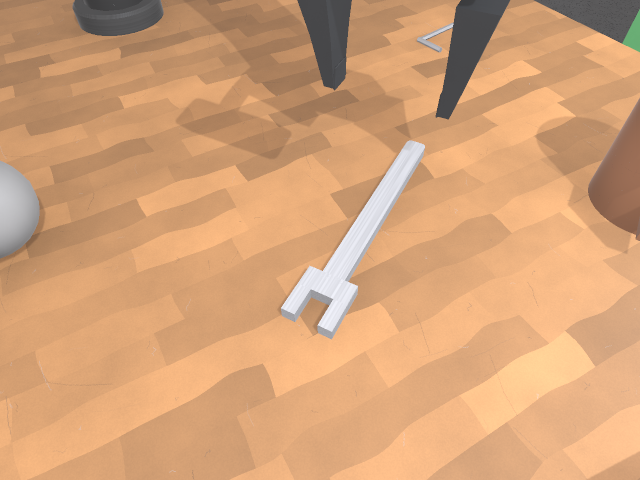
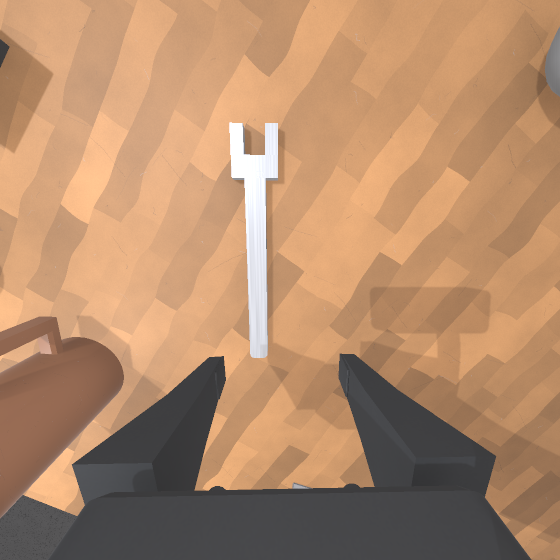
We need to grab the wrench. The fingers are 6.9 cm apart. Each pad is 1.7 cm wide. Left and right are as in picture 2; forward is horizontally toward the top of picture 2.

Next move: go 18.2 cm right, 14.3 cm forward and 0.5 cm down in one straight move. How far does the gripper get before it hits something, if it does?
All the way
